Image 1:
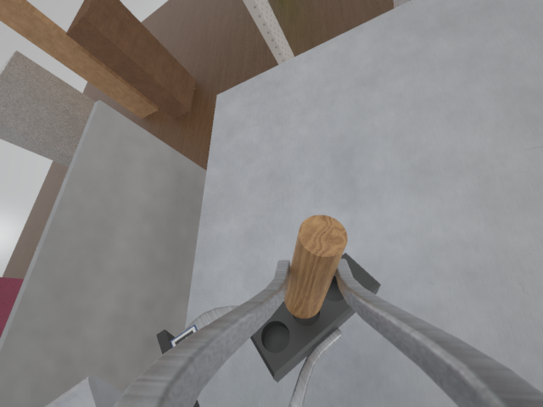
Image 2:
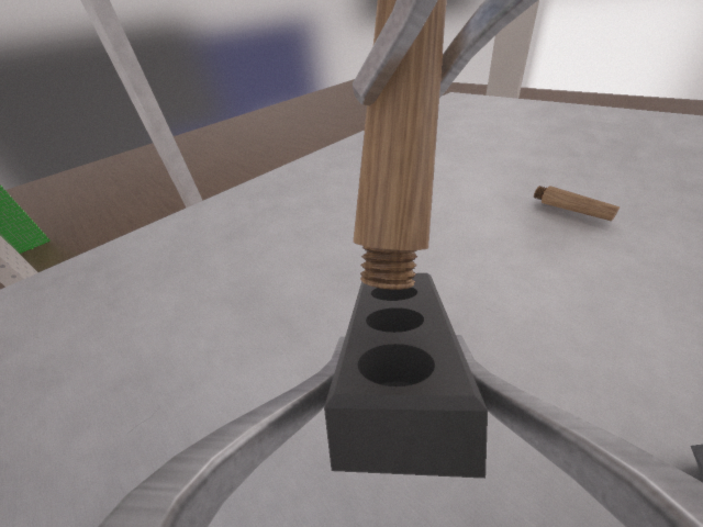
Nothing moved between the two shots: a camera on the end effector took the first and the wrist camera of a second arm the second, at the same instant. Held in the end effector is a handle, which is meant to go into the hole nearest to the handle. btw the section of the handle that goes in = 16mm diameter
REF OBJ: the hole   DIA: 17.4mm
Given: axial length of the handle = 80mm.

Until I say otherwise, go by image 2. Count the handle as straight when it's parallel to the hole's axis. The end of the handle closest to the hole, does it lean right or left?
It leans left.
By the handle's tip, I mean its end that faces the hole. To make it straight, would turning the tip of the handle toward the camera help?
No
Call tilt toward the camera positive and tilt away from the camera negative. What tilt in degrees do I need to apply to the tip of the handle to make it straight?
-4°
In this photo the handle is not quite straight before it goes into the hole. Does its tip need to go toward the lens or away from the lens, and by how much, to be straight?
Away from the lens, 4°
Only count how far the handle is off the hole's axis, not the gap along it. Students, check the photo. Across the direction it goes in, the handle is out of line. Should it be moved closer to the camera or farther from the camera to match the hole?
Farther
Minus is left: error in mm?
-1.7 mm
